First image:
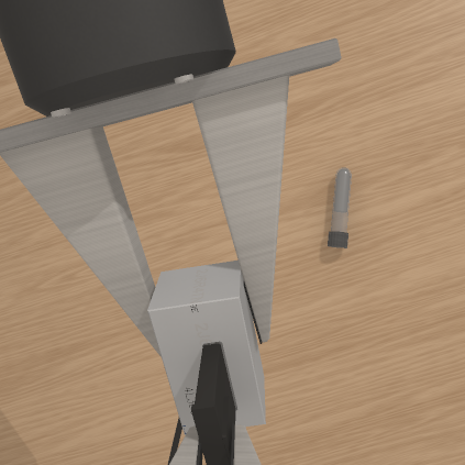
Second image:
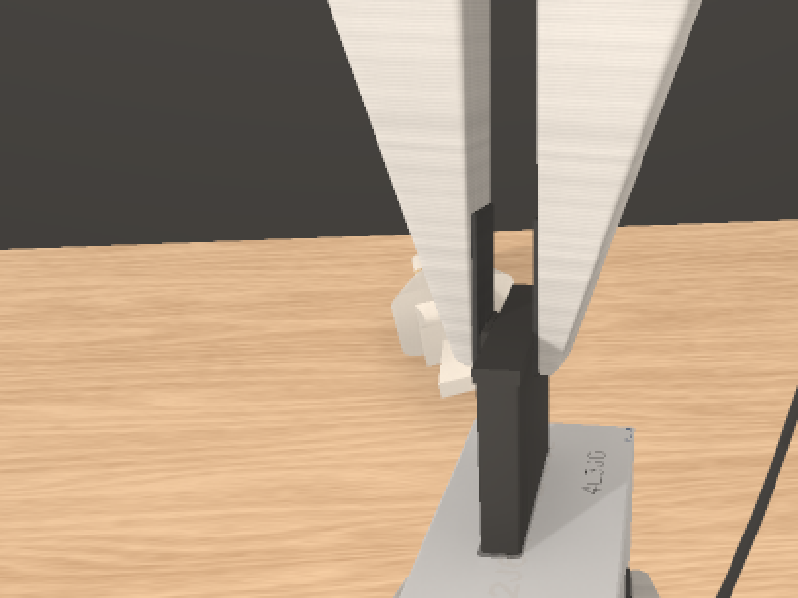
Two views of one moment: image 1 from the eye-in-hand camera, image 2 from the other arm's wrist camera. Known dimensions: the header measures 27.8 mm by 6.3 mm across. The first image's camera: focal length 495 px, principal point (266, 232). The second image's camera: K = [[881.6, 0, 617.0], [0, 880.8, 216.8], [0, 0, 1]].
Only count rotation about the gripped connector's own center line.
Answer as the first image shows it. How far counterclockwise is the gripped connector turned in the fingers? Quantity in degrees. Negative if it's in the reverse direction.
9

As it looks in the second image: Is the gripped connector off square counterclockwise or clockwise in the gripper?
Counterclockwise

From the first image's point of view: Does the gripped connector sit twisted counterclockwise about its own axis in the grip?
Yes

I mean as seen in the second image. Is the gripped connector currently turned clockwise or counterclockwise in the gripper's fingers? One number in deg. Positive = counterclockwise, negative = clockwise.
9
